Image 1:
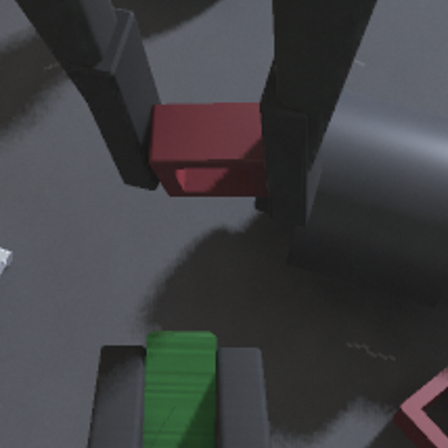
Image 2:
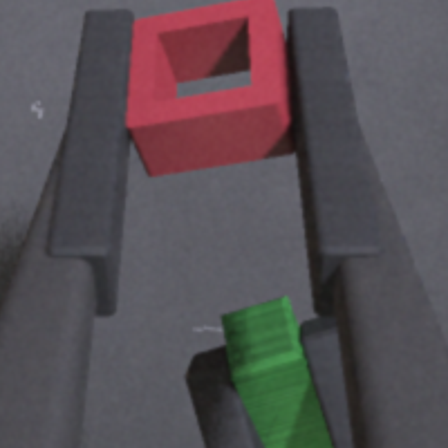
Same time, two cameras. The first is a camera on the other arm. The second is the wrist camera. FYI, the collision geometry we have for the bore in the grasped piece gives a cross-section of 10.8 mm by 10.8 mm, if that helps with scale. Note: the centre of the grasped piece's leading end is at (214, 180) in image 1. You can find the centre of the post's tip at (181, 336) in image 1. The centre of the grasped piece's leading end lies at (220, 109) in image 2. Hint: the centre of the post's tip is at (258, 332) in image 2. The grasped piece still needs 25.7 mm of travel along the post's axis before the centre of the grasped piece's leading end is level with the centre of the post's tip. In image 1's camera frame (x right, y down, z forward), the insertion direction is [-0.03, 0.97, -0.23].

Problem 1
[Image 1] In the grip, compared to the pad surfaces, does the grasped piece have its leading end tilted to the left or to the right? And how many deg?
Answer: Right, 13.7 deg

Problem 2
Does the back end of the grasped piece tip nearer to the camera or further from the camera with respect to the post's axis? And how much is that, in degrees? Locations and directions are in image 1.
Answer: Nearer, 2.5 deg

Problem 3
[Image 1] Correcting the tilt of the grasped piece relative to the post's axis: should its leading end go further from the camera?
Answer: No

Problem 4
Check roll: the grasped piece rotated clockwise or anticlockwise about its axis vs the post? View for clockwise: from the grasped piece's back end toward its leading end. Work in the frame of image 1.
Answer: Clockwise

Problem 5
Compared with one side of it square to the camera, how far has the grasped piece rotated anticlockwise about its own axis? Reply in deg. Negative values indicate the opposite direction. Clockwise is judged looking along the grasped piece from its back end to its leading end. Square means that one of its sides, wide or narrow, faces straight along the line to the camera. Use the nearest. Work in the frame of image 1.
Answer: -7.9

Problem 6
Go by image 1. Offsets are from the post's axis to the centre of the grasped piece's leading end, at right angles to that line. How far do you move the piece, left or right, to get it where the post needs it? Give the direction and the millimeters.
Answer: 4.1 mm left

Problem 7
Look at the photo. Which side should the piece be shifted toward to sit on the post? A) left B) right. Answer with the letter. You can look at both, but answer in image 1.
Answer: A

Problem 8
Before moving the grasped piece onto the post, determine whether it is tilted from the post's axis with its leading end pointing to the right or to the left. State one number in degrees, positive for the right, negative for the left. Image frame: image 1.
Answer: -1.3

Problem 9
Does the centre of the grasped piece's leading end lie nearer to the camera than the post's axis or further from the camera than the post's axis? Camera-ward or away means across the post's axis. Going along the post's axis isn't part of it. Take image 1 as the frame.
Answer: Further

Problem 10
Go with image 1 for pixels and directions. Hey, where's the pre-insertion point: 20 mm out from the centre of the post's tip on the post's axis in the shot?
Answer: (185, 190)

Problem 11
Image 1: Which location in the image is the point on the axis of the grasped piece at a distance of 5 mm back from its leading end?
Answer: (216, 148)

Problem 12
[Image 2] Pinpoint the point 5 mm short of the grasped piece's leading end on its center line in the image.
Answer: (210, 80)

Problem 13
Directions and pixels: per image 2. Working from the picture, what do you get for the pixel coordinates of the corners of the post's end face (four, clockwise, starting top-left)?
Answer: (225, 315), (281, 298), (293, 350), (234, 367)

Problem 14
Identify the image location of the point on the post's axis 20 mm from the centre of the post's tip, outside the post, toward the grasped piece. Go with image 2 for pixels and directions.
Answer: (213, 228)

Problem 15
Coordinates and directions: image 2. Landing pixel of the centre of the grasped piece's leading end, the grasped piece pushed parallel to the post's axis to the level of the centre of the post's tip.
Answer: (273, 246)

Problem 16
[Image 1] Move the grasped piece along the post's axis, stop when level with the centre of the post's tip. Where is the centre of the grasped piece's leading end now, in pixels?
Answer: (211, 352)
